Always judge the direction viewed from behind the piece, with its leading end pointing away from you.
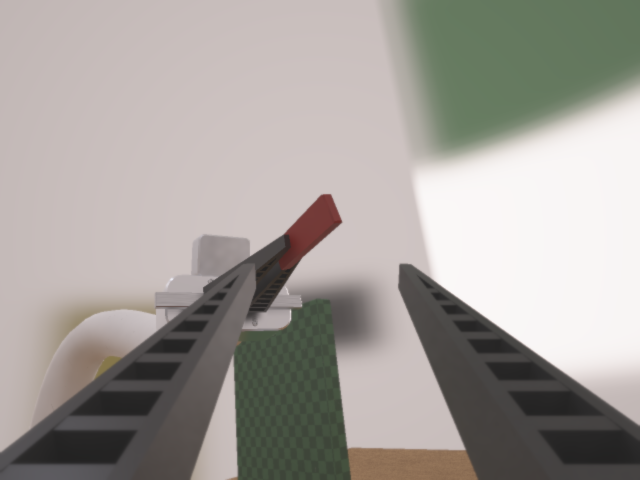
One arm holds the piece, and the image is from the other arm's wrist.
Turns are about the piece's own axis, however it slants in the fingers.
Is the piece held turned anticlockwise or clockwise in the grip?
clockwise

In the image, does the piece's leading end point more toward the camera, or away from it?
toward

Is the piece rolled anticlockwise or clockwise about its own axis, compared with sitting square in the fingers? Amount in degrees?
clockwise, 13°
